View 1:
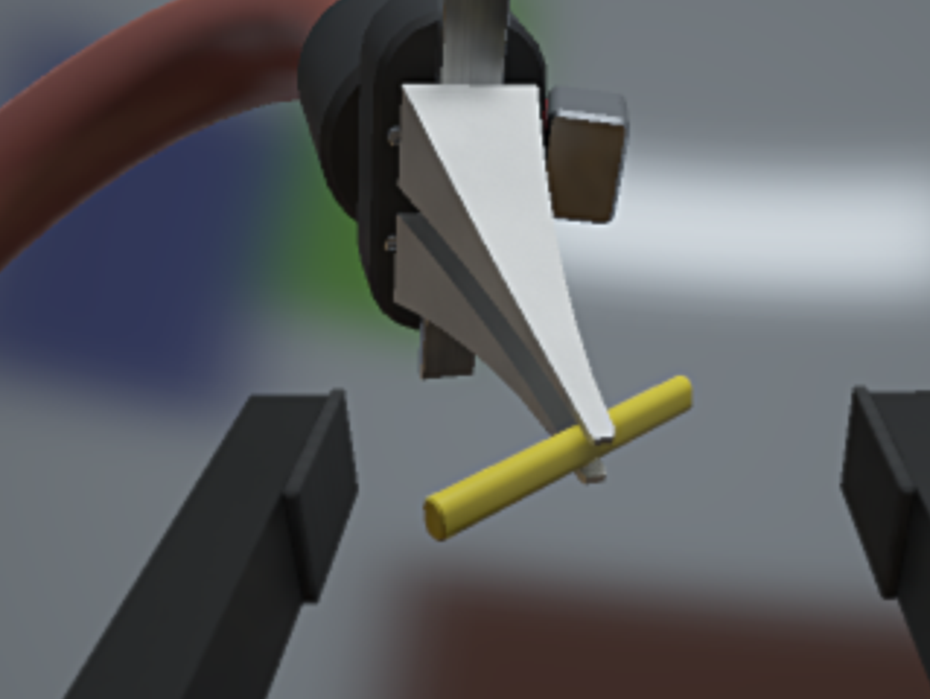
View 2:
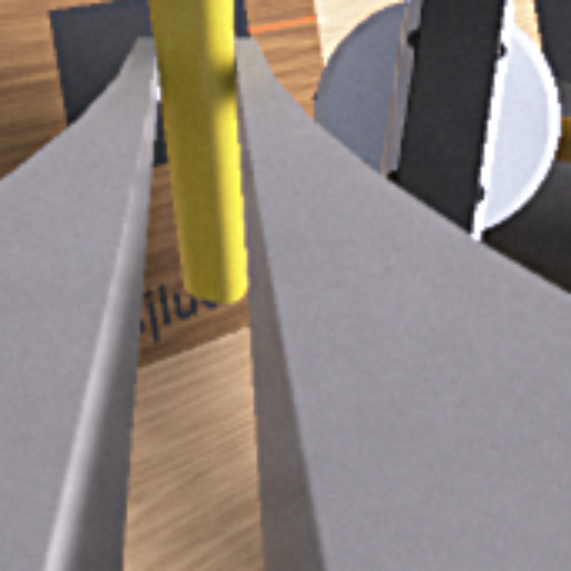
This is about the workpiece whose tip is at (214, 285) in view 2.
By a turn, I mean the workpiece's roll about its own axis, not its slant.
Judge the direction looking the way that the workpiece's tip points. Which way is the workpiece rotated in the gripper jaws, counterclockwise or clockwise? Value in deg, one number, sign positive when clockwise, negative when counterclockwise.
18
